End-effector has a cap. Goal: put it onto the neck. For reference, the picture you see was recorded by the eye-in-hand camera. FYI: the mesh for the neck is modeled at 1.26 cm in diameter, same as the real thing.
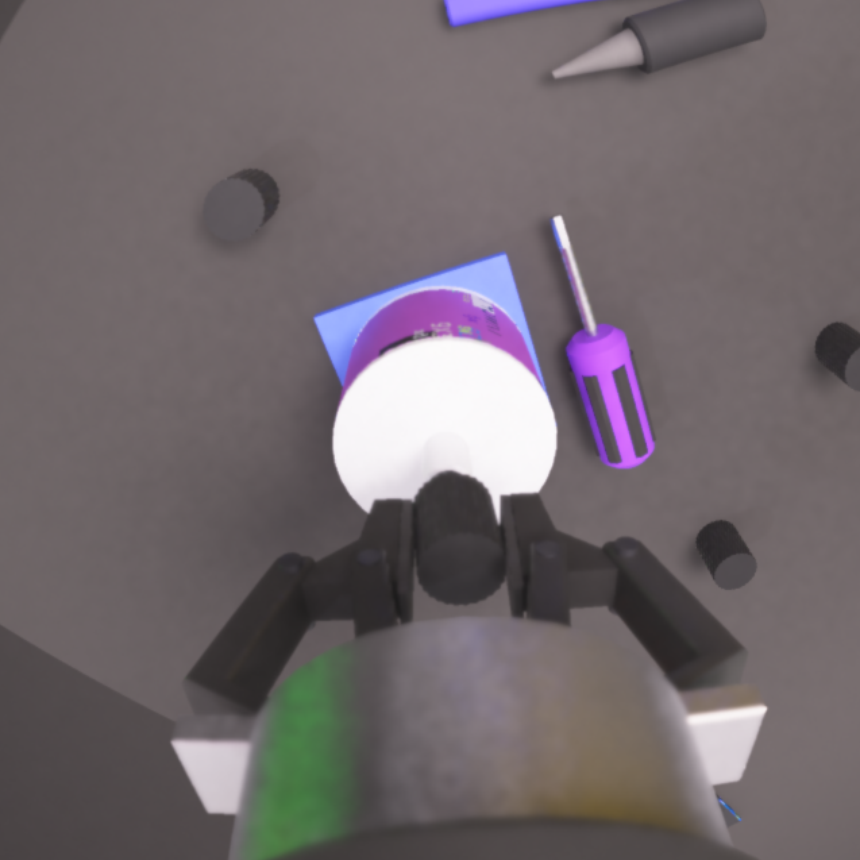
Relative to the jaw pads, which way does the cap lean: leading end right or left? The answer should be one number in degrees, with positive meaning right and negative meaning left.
-4

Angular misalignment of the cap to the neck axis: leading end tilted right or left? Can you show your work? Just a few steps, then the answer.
Leading end at (452, 507)
20 mm back along its center line: (461, 561)
If it were straight, that would be at (457, 561)
The difference has a component of 3.6 px right
At about 4.97 px/mm, that's 3.6 / 4.97 = 0.7 mm
Its tail end leans asin(0.7 / 20) = 2° that way, so its leading end points left
Final answer: left

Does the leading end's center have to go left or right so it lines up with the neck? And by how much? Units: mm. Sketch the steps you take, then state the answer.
Leading end at (452, 507), neck at (448, 488)
Gap along the axis ≈ 13.3 mm
Pushed straight on, it lands at (449, 476)
Its miss has a component of 2.3 px right
Scale that way ≈ 4.15 px/mm
Offset = 2.3 / 4.15 = 0.6 mm
Final answer: left, 0.6 mm
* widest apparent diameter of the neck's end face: 52 px
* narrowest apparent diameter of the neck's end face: 44 px
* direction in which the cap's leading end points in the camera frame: [-0.18, -0.52, 0.84]
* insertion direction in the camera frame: [-0.14, -0.52, 0.84]
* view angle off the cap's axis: 33°
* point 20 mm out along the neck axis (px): (452, 536)
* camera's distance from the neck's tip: 17.6 cm
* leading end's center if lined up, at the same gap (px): (451, 519)
